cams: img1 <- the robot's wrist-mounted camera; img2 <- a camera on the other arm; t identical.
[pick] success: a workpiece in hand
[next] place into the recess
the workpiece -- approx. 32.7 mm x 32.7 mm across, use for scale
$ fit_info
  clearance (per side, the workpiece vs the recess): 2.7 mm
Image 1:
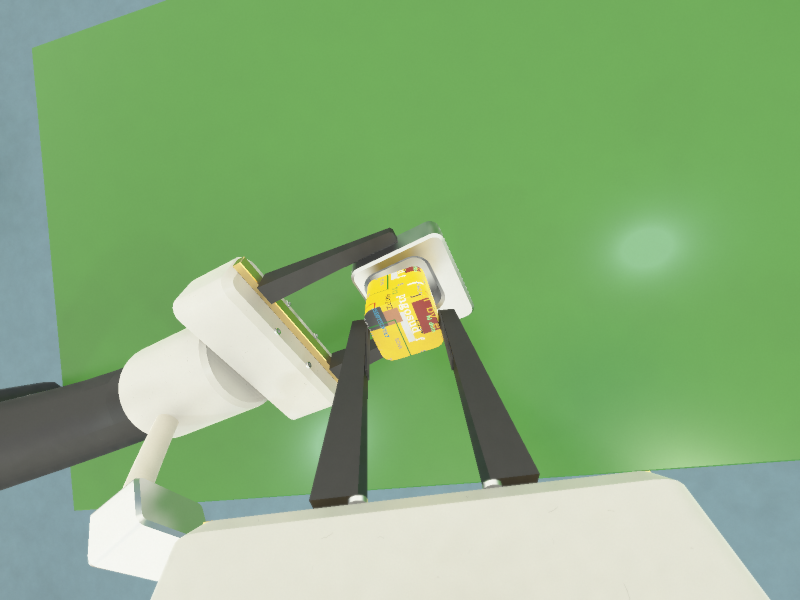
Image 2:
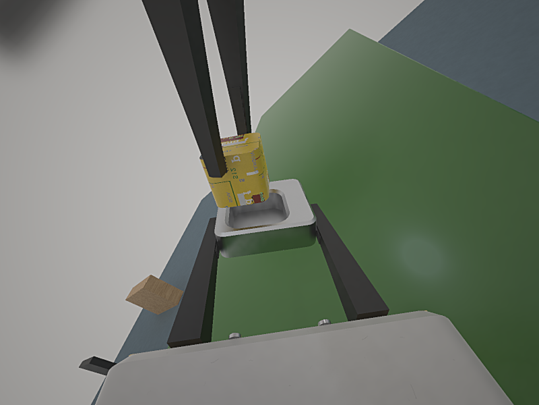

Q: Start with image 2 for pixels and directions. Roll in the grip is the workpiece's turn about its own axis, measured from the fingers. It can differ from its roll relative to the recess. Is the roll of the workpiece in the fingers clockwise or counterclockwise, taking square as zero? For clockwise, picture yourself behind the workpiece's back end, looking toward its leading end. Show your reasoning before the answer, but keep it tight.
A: Across its leading end, its midline runs from (220, 195) to (269, 187)
Square in the fingers, that would run from (222, 191) to (268, 190)
So it's rolled about 14° counterclockwise
Final answer: Counterclockwise
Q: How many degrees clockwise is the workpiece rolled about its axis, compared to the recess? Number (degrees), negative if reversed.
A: 6
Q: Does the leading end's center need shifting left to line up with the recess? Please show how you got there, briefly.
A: Leading end at (244, 191), recess at (256, 206)
Gap along the axis ≈ 13.1 mm
Pushed straight in, it lands at (247, 207)
Its miss has a component of 8.9 px left
Scale that way ≈ 1.47 px/mm
Offset = 8.9 / 1.47 = 6.1 mm
Final answer: No
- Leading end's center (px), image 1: (402, 297)
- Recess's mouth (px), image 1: (405, 292)
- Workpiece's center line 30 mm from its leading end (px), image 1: (404, 327)
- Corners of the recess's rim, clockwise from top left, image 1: (362, 281), (421, 254), (446, 303), (391, 326)
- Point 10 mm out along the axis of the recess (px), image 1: (406, 302)
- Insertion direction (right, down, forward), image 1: [-0.06, -0.57, 0.82]
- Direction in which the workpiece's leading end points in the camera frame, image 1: [-0.03, -0.51, 0.86]
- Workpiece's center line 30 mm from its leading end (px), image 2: (232, 147)
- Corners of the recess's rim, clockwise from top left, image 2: (229, 195), (280, 189), (288, 219), (227, 228)
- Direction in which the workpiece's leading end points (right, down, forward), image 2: [0.18, 0.81, 0.56]
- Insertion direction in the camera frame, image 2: [0.10, 0.82, 0.56]
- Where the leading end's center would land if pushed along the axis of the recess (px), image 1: (400, 285)
